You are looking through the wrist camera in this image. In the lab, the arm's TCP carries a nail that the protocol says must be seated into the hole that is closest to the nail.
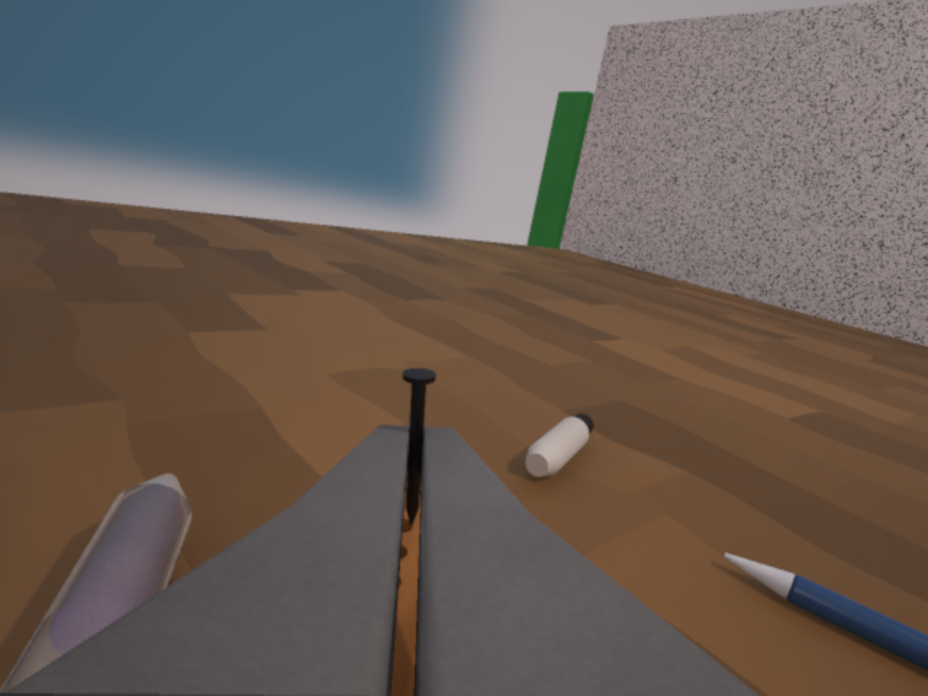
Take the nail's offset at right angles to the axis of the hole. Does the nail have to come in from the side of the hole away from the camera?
No
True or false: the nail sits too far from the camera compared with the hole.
False
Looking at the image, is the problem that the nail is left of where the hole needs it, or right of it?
It's right of it.
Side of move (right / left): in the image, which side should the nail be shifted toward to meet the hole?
Left
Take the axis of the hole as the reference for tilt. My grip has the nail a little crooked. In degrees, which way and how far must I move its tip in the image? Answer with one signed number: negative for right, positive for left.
6°
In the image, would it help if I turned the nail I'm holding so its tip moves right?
No
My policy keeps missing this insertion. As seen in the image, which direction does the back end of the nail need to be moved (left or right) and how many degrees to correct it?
Right, 6 degrees
